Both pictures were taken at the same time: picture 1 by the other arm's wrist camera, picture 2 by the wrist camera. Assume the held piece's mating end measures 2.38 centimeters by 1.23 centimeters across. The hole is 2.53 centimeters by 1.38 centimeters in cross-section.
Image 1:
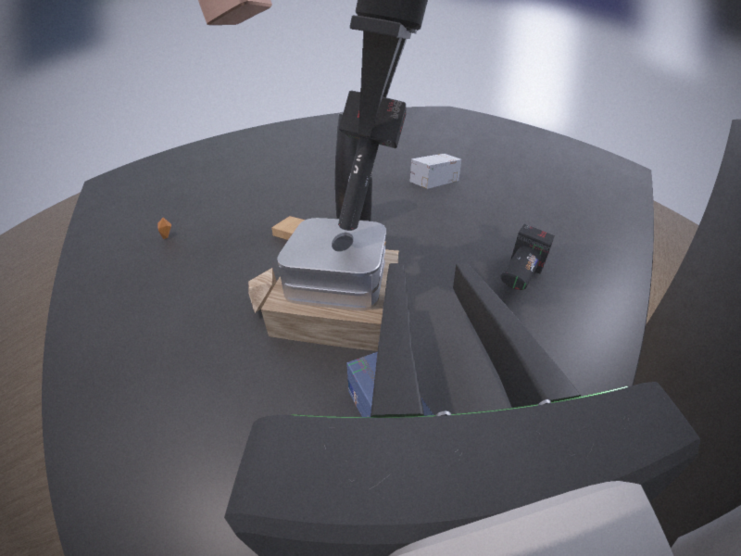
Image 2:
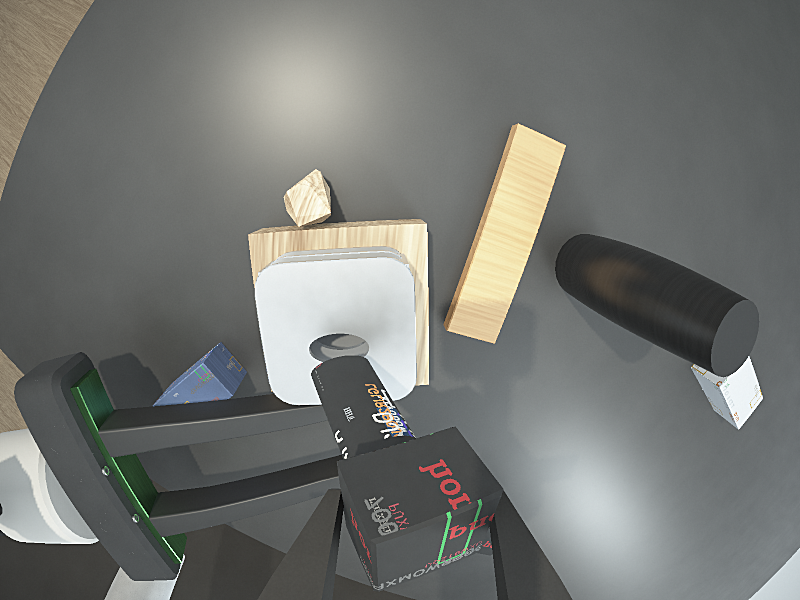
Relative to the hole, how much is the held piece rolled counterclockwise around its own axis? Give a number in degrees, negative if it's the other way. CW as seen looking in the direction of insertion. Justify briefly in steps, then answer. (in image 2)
Across its tip, its midline runs from (313, 372) to (364, 362)
Matched to the hole, that would run from (313, 373) to (364, 361)
So it's rolled about 1° clockwise
Final answer: -1
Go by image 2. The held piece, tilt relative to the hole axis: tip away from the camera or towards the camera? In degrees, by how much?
towards, 7°
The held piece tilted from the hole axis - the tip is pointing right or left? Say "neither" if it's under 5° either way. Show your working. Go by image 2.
Tip at (339, 367)
50 mm back along its center line: (387, 461)
If it were straight, that would be at (328, 446)
The difference has a component of 61.9 px right
At about 3.47 px/mm, that's 61.9 / 3.47 = 17.8 mm
Its back end leans asin(17.8 / 50) = 21° that way, so its tip points left
Final answer: left
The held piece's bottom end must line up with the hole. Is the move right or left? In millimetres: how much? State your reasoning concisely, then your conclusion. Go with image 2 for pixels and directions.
Tip at (339, 367), hole at (338, 349)
Gap along the axis ≈ 10.3 mm
Pushed straight in, it lands at (341, 356)
Its miss has a component of 3.8 px right
Scale that way ≈ 2.41 px/mm
Offset = 3.8 / 2.41 = 1.6 mm
Final answer: left, 1.6 mm
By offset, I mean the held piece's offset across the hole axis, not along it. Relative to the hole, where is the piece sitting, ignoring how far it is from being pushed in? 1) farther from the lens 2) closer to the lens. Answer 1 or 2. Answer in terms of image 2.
1
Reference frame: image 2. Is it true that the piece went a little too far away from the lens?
Yes
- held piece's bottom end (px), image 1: (347, 227)
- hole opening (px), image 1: (342, 241)
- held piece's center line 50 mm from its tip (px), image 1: (366, 150)
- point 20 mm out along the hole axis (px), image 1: (341, 213)
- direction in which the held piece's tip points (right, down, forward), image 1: [-0.25, 0.91, 0.32]
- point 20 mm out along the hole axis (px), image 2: (334, 371)
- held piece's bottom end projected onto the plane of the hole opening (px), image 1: (347, 241)
